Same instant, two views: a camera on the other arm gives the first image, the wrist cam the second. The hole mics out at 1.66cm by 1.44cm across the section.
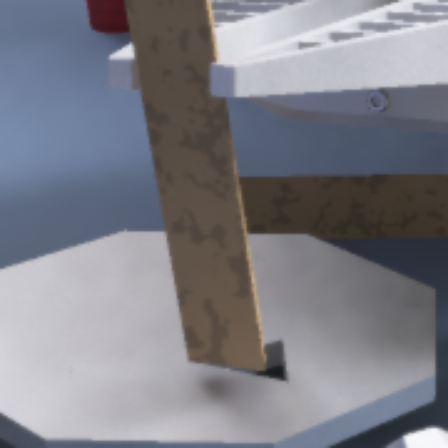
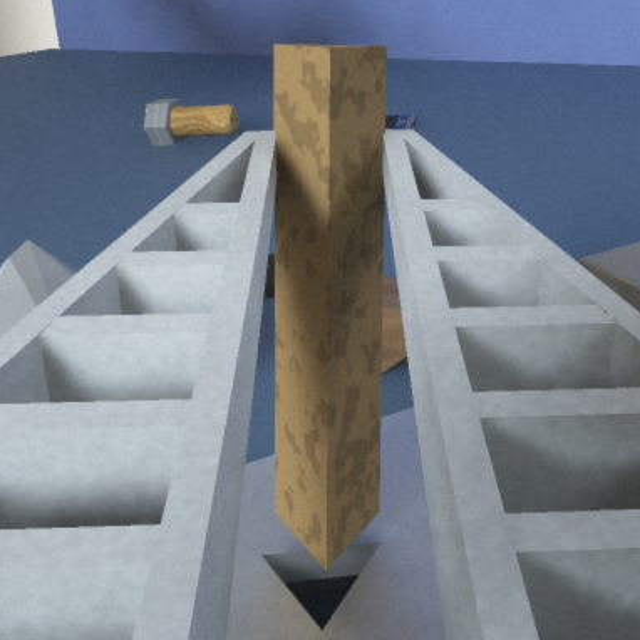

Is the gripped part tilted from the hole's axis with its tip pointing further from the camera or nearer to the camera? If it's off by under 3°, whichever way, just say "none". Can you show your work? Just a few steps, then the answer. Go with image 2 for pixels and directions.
If it were straight, the gripped part would be seen about 53° from end-on
It's seen about 57° from end-on
Its tail end leans 57 - 53 = 4° further from the camera, so its tip points nearer to the camera
=> nearer
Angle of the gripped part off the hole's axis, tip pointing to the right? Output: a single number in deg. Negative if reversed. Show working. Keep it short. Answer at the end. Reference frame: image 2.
Tip at (327, 530)
50 mm back along its center line: (329, 169)
If it were straight, that would be at (289, 178)
The difference has a component of 41.6 px to the right
At about 7.96 px/mm, that's 41.6 / 7.96 = 5.2 mm
Its tail end leans asin(5.2 / 50) = 6° that way, so its tip points to the left
=> -6
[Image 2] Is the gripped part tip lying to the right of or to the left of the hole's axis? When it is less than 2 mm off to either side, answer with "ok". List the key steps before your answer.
Tip at (327, 530), hole at (321, 573)
Gap along the axis ≈ 3.0 mm
Pushed straight in, it lands at (329, 549)
Its miss has a component of 10.0 px to the right
Scale that way ≈ 7.47 px/mm
Offset = 10.0 / 7.47 = 1.3 mm
=> ok
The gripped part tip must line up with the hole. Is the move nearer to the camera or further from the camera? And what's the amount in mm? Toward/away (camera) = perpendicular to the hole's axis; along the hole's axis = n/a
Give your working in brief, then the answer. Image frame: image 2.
Image 2: tip at (327, 530), hole at (321, 573)
Image 1: tip at (239, 354), hole at (257, 361)
Let g be the gap along the axis, d the offset away from image 2's camera, and s the offset to the right in image 2
s ≈ 1.3 mm
In image 2 it looks 5.1 mm out along the axis: 0.77 g + 0.64 d = 5.1
In image 1 it looks 1.2 mm out along the axis: 0.9 g - 0.4 d + 0.18 s = 1.2
Solving: g = 3.0 mm, d = 4.4 mm
=> nearer, 4.4 mm
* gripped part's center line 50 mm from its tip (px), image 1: (192, 74)
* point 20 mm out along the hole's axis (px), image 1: (255, 252)
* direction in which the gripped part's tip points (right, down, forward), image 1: [0.10, 0.90, 0.43]
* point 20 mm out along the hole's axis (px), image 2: (306, 438)
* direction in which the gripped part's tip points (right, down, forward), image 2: [-0.01, 0.99, 0.14]
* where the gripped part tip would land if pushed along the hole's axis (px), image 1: (239, 370)
